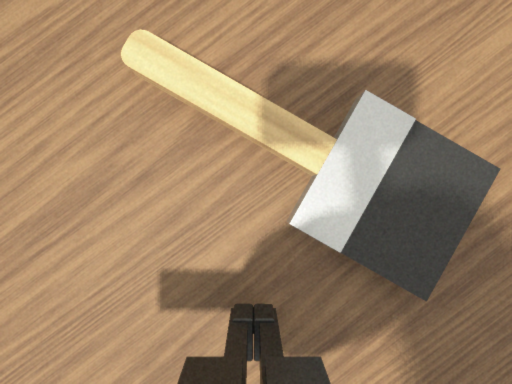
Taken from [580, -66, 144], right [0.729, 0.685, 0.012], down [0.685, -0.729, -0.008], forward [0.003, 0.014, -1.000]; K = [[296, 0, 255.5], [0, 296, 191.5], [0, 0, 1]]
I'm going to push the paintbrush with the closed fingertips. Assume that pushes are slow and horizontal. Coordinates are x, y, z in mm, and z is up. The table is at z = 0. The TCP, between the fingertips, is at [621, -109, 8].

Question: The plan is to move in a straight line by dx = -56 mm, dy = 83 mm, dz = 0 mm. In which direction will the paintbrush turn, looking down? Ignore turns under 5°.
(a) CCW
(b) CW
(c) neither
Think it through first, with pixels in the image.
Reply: The push goes from [253, 322] to [288, 109].
In the image, it goes mostly up.
The center of mass is at [337, 165].
The push's line passes left of the center of mass.
Pushing up, left of the center of mass, turns it clockwise.
Answer: b

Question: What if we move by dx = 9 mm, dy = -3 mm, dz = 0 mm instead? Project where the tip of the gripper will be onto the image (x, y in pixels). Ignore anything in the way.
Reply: [262, 340]

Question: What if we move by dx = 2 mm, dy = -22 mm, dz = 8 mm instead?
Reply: [222, 371]

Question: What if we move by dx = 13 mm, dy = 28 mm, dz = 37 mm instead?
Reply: [340, 336]

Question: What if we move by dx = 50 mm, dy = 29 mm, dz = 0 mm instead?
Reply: [375, 350]
